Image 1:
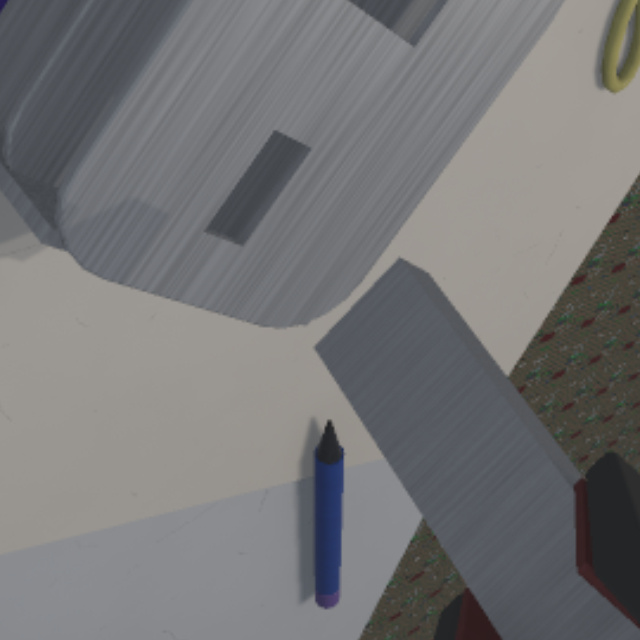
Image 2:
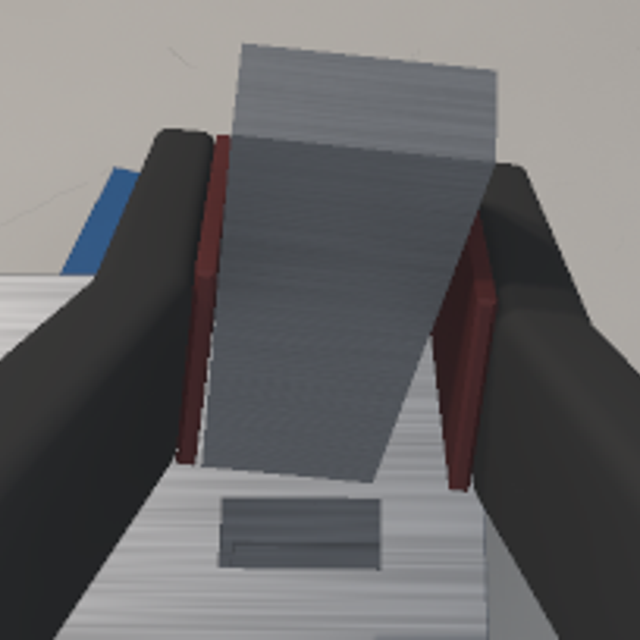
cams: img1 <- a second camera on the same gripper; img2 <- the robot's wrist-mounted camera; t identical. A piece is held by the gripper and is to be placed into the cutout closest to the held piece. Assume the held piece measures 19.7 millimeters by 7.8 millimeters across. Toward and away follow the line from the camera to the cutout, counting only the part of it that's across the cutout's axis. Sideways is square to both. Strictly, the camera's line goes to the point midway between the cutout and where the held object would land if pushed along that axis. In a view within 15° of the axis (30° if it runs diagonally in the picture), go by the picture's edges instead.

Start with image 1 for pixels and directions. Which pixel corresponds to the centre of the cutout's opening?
(258, 189)
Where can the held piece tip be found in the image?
(371, 309)
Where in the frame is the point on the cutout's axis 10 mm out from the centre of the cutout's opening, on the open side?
(289, 221)
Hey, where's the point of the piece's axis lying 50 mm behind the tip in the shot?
(543, 554)
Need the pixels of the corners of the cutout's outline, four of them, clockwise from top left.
(274, 129), (312, 148), (242, 246), (203, 231)
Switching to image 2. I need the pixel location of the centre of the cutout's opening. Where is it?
(300, 532)
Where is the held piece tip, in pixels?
(290, 441)
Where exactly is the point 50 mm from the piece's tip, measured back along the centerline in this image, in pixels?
(327, 275)
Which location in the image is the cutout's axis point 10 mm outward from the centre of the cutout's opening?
(297, 508)
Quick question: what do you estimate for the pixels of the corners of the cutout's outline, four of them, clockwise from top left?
(221, 496), (380, 498), (380, 570), (217, 568)
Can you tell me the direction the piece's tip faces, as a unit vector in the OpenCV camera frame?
[-0.09, 0.56, 0.82]
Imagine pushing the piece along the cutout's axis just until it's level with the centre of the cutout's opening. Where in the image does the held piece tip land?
(301, 535)
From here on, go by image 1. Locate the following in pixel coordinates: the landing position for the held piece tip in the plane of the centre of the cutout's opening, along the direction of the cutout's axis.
(256, 190)
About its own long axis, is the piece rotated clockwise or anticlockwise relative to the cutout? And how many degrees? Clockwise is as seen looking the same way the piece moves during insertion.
clockwise, 3 degrees
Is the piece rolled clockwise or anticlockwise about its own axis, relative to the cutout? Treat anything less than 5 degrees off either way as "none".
none
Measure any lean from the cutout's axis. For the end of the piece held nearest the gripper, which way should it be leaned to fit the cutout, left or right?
right
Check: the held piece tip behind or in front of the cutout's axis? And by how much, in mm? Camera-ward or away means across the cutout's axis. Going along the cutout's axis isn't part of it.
in front, 0.3 mm
